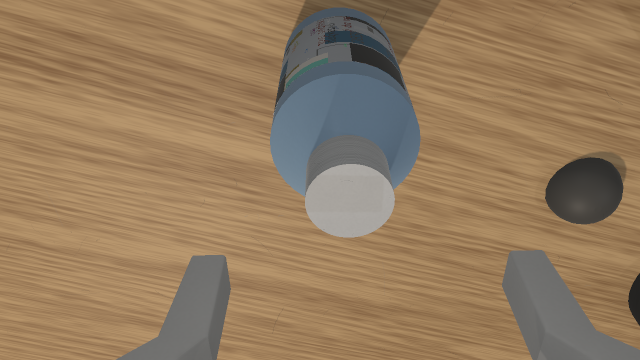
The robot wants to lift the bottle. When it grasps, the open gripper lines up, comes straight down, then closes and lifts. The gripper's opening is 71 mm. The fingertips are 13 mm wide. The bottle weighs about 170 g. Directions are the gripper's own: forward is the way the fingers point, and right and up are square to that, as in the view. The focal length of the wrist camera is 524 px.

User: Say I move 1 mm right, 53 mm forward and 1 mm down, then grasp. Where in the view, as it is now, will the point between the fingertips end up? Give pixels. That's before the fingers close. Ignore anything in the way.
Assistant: (359, 167)

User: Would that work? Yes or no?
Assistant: Yes

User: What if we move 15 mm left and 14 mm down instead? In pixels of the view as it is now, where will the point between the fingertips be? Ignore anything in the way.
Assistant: (308, 309)

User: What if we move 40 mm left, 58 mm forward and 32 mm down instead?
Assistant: (248, 233)
